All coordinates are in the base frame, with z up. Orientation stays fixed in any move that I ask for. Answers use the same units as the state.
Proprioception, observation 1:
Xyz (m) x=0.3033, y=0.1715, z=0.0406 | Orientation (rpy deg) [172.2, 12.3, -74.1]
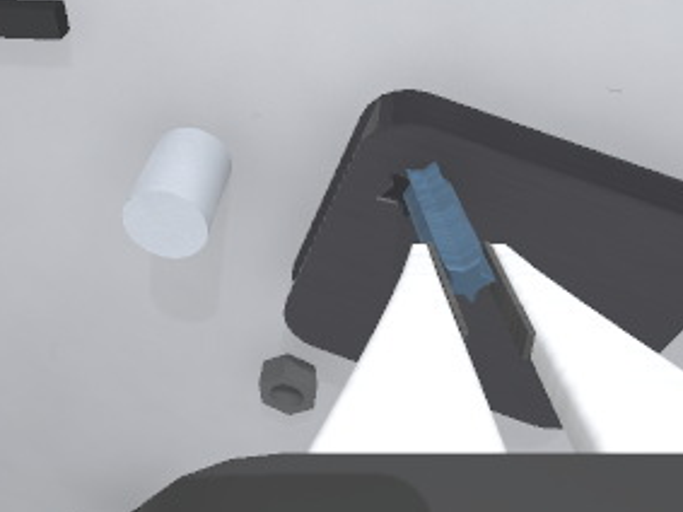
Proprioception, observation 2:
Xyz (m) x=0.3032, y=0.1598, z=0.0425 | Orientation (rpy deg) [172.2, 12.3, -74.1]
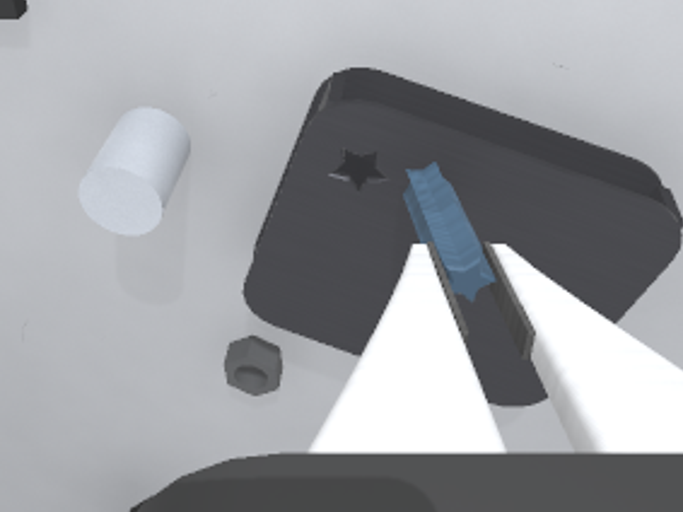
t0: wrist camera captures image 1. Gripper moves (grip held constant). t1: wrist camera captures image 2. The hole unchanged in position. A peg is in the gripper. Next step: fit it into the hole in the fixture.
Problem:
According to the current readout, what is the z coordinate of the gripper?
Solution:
0.0425
